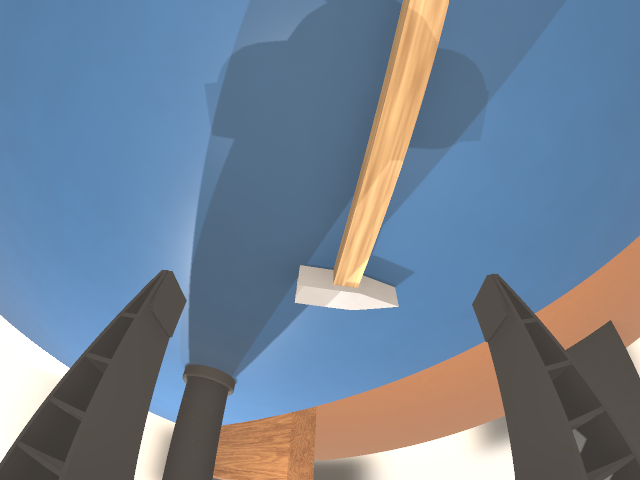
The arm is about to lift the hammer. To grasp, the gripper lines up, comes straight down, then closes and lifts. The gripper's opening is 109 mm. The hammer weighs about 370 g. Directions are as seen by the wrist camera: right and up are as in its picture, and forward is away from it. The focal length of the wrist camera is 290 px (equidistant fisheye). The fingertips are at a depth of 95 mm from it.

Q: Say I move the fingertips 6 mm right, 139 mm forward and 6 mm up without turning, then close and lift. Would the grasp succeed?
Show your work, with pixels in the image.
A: Open fingertips: (265, 253) and (397, 254)
Their height above the table: 8 mm
Way in: clear.
The fingers overlap it by 10 mm from their tips.
Width at the pads: 21 mm
Once gripped, the pads press on it head-on.
Weight: about 370 g
Center of mass: (343, 276), 23 mm horizontally from the middle of where it's gripped
The pads can hold that.
Answer: Yes.

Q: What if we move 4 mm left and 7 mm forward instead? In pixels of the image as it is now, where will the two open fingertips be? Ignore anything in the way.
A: (179, 282) and (460, 287)

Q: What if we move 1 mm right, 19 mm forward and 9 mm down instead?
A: (204, 300) and (457, 303)
